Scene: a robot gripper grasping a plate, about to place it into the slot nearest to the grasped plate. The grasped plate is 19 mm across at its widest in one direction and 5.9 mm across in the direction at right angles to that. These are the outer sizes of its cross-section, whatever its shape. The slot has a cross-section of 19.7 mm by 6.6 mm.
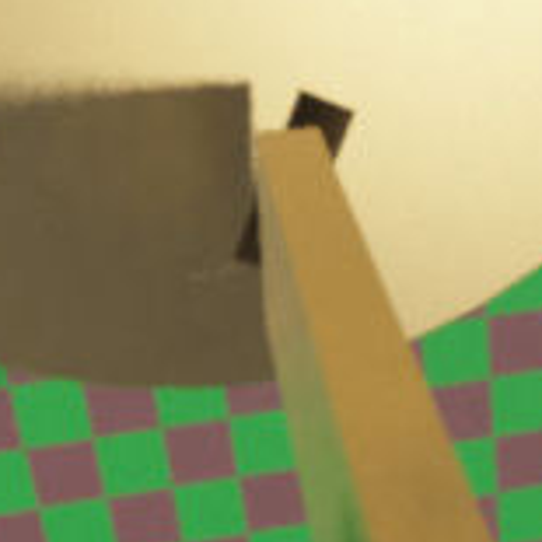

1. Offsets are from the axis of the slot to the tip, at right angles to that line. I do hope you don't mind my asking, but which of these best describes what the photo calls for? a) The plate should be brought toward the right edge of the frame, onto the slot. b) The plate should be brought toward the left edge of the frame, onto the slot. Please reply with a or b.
a

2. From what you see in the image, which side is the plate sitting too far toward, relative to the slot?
The left

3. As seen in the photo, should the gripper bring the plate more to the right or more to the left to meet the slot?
It should bring it more to the right.

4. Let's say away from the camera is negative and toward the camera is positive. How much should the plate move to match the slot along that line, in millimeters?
-2.0 mm

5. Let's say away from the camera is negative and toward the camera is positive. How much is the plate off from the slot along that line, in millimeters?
+2.0 mm

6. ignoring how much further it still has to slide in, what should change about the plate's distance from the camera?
make it farther

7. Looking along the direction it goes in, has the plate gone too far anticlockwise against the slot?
Yes
